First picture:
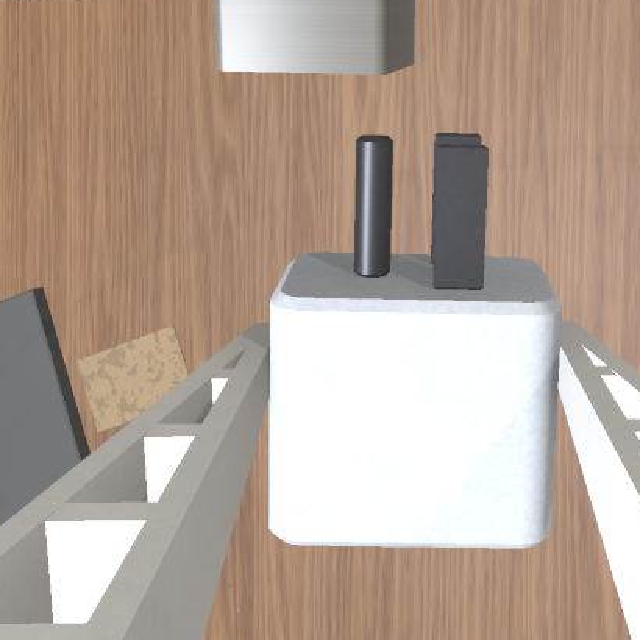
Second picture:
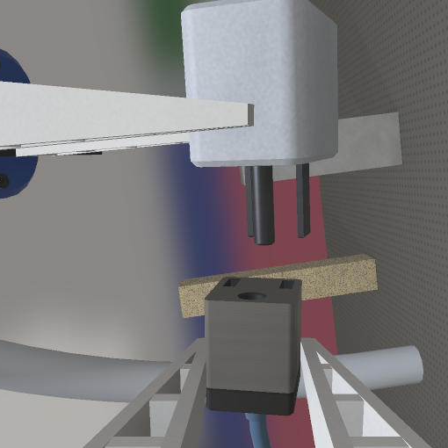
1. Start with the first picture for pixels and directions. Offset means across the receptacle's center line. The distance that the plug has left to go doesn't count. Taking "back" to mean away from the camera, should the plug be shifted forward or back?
back
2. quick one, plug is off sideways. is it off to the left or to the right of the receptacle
to the right
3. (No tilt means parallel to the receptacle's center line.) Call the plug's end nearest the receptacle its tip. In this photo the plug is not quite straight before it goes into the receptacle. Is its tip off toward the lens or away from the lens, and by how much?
Away from the lens, 2°
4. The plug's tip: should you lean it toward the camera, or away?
toward
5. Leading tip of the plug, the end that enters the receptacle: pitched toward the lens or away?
Away
